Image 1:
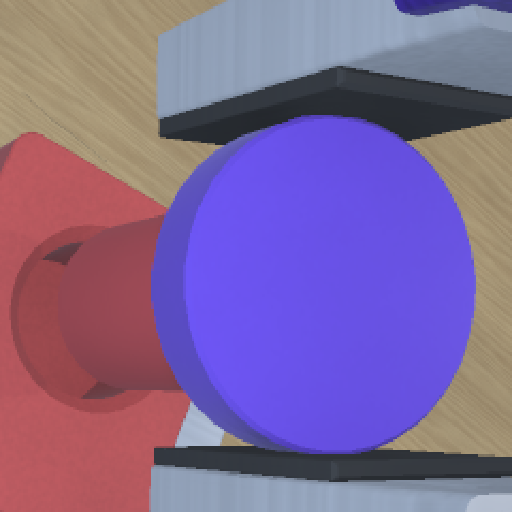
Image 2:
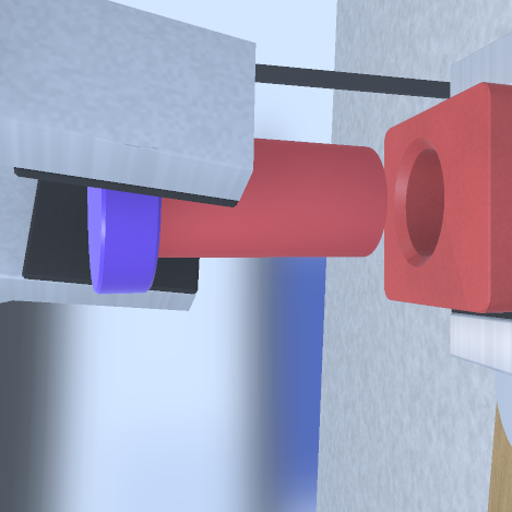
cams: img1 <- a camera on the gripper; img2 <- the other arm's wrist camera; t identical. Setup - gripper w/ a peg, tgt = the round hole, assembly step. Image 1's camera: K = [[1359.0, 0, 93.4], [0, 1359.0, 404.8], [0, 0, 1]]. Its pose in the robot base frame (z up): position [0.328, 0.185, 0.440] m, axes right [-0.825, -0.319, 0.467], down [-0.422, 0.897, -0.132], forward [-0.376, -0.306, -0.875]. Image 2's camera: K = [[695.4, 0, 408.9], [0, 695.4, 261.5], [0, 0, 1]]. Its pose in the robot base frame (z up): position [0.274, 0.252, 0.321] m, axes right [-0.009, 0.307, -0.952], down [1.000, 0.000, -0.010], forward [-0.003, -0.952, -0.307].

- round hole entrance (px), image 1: [97, 318]
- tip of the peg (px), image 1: [133, 307]
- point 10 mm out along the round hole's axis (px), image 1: [130, 309]
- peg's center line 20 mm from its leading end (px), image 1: [204, 300]
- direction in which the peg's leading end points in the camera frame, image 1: [-0.39, -0.02, 0.92]
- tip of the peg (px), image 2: [363, 202]
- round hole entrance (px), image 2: [417, 202]
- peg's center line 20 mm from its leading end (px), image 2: [264, 198]
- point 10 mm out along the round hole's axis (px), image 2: [370, 201]
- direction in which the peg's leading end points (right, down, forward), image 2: [0.88, -0.01, 0.47]
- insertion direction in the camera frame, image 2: [0.93, 0.00, 0.38]
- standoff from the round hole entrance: 11.6 mm
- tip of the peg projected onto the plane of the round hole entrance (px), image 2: [417, 203]
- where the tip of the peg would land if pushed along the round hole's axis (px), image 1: [95, 318]
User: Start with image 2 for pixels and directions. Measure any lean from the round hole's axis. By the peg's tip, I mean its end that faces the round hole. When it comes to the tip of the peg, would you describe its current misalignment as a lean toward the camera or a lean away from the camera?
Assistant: Away
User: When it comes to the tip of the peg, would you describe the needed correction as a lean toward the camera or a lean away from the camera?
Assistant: Toward
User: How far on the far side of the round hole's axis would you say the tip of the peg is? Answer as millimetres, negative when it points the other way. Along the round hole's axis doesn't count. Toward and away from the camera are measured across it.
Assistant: -0.1
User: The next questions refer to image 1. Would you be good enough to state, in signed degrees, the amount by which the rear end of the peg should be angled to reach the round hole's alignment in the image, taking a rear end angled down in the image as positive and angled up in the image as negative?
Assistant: -4°
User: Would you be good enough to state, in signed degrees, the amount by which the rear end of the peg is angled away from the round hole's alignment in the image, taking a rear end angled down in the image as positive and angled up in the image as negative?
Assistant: +4°
